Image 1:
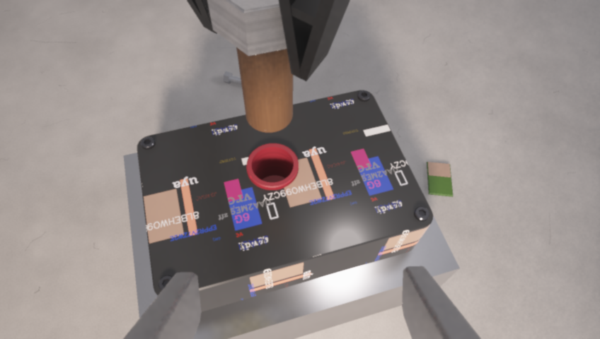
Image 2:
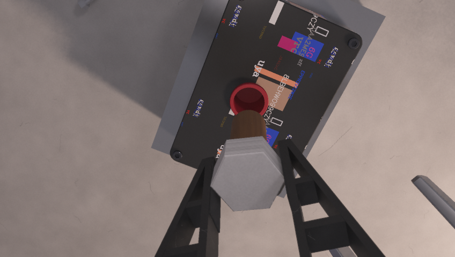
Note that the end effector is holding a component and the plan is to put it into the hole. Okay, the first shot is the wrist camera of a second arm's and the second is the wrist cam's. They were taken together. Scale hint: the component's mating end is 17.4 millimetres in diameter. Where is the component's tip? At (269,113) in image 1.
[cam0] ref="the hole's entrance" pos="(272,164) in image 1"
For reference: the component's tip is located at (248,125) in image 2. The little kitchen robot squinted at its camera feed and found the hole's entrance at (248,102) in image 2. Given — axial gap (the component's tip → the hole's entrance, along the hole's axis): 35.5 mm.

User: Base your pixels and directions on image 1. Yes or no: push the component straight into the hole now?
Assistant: Yes. It's lined up and straight, so push it straight in.
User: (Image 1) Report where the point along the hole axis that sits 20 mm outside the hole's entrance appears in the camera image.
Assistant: (270,137)
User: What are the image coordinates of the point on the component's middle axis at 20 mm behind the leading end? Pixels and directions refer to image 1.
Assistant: (266,75)
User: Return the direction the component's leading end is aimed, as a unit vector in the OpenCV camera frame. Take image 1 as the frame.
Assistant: [-0.02, 0.52, 0.85]
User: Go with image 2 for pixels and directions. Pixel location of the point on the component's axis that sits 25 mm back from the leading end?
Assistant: (248,147)
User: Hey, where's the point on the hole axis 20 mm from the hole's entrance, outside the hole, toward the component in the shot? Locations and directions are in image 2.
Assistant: (248,114)
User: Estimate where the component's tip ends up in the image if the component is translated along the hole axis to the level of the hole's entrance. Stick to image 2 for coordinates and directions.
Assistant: (248,102)
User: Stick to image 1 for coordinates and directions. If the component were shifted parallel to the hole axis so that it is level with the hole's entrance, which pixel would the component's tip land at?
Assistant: (272,164)
